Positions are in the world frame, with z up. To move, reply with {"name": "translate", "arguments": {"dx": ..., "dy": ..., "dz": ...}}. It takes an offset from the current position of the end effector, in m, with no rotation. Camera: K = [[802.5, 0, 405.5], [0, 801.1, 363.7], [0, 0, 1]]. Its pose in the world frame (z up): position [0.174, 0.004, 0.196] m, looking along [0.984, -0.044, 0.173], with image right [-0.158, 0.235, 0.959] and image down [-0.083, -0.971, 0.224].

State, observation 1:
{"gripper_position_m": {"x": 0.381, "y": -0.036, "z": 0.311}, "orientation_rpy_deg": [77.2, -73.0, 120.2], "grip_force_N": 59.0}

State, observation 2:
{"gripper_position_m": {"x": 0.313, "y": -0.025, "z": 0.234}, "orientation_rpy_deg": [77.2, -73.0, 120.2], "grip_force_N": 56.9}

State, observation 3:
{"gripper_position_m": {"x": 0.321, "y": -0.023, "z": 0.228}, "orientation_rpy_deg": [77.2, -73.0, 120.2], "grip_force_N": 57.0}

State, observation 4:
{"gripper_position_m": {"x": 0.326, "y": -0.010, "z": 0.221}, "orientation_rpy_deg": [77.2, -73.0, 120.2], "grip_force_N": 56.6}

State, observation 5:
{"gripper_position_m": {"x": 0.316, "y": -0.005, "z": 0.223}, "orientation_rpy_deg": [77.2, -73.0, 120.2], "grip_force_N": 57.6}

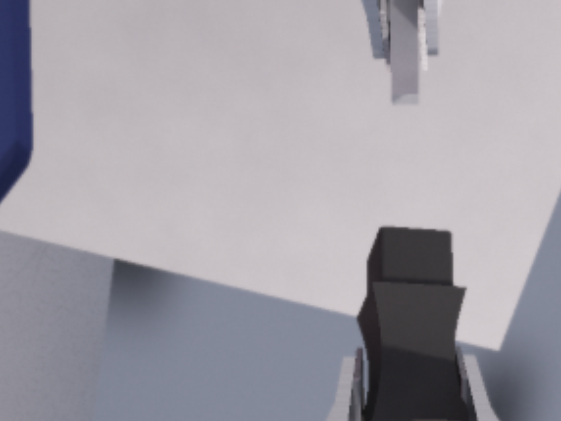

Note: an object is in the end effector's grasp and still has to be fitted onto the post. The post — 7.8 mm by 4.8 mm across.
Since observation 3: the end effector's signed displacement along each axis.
{"x": -0.005, "y": 0.018, "z": -0.005}
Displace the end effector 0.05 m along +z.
{"name": "translate", "arguments": {"dx": 0.000, "dy": 0.000, "dz": 0.050}}
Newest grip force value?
57.6 N
